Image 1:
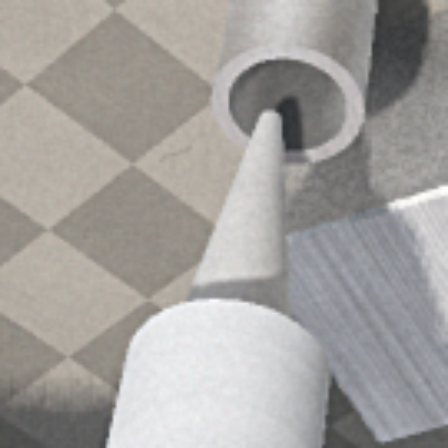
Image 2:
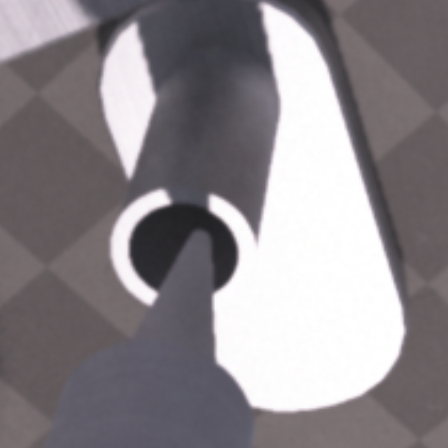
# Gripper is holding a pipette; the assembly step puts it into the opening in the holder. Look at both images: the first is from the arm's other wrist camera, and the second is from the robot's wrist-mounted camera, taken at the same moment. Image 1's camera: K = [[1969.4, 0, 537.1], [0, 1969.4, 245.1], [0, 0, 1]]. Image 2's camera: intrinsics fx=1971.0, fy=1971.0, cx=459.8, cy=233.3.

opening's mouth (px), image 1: (287, 105)
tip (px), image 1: (270, 119)
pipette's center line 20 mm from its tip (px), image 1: (245, 268)
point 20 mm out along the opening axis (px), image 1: (263, 253)
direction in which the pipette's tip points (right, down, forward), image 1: [0.01, -0.68, 0.73]
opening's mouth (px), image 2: (183, 252)
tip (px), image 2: (200, 239)
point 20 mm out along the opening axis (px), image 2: (157, 362)
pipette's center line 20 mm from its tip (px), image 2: (174, 347)
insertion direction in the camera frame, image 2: [0.00, -0.48, 0.88]
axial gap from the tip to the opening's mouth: 0.2 mm
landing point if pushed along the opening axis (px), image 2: (200, 238)
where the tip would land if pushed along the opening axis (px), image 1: (270, 118)
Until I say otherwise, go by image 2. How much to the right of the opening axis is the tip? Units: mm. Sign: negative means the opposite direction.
1.3
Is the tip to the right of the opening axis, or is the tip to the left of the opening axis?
right
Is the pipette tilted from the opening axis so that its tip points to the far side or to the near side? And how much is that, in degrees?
0.2° to the far side
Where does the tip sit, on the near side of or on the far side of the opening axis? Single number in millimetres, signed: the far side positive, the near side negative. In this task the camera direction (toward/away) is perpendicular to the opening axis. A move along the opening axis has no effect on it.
-1.9
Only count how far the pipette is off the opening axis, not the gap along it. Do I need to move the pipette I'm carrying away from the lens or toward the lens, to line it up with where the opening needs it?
I need to move it away from the lens.
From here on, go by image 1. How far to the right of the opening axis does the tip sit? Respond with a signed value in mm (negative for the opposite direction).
-1.4
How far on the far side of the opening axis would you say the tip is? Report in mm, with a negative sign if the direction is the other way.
1.8
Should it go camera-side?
Yes.
